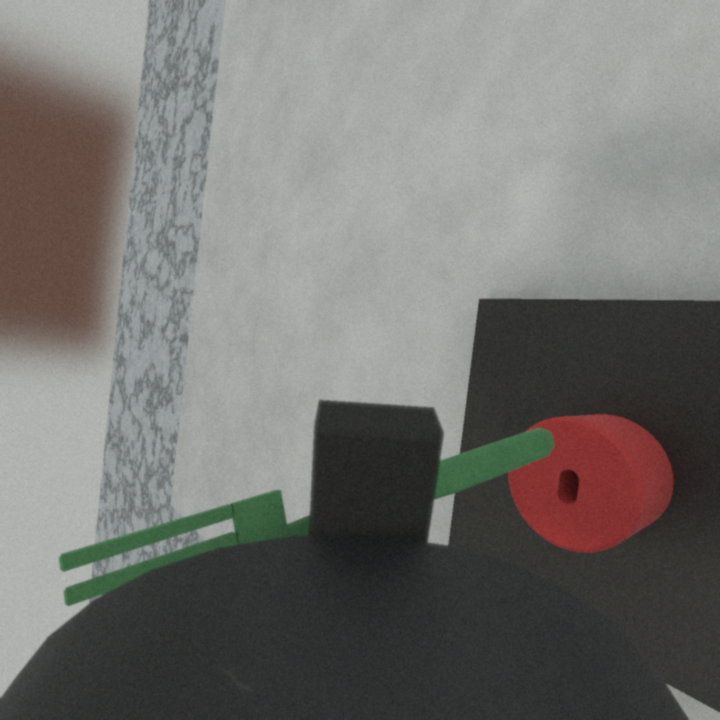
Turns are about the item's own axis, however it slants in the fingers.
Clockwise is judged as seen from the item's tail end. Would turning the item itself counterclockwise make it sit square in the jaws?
No
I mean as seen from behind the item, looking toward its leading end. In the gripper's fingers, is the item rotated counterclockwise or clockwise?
Counterclockwise
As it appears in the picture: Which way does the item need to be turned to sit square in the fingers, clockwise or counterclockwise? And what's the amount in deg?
Clockwise, 27 deg
